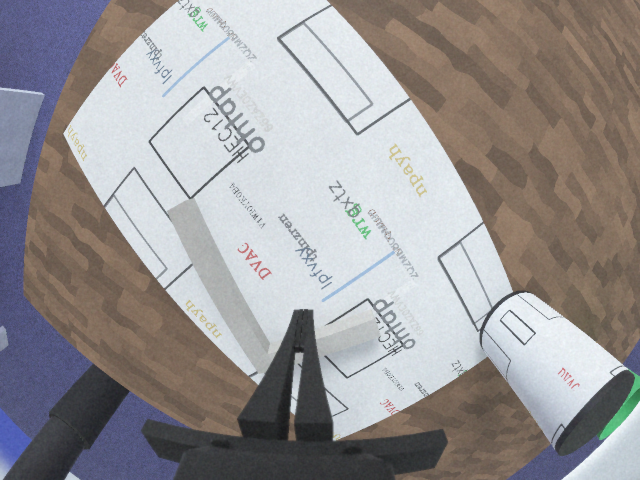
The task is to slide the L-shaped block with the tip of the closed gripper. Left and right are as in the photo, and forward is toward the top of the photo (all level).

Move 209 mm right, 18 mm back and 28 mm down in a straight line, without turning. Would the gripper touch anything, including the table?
Yes
